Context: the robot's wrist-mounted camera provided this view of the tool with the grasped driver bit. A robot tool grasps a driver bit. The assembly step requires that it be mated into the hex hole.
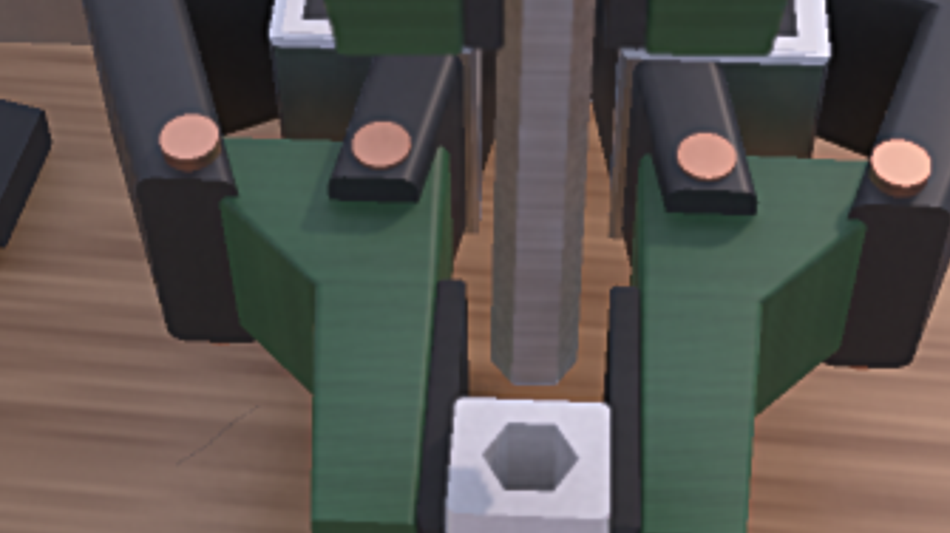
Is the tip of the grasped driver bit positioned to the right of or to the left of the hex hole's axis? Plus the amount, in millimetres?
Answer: 0.1 mm right
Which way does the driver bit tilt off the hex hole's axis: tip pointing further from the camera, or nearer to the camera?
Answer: nearer
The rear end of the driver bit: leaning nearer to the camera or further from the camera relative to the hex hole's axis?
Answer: further
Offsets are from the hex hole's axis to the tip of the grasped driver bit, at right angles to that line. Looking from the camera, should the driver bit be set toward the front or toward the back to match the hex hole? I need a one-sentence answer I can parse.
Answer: It should be set toward the front.
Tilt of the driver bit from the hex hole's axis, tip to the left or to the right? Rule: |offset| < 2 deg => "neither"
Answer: neither
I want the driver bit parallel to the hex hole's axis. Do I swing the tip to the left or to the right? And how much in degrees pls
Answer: 1 deg right
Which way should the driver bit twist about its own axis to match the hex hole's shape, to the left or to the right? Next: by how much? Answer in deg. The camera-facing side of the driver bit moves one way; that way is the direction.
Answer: 2 deg left
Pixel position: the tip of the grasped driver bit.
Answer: (533, 364)
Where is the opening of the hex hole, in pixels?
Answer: (530, 456)
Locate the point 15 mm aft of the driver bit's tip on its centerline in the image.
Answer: (540, 175)
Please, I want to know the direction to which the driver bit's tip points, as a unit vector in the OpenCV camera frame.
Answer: [-0.03, 0.88, 0.47]
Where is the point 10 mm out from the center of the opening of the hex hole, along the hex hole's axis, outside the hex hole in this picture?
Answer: (532, 356)
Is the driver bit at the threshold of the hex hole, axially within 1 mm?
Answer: no
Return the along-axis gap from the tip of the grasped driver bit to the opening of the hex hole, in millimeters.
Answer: 6.8
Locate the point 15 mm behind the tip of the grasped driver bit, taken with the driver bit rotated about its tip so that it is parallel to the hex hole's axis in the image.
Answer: (537, 199)
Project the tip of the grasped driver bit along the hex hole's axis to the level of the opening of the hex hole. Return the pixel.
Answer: (531, 431)
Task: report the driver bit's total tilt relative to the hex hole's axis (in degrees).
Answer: 9
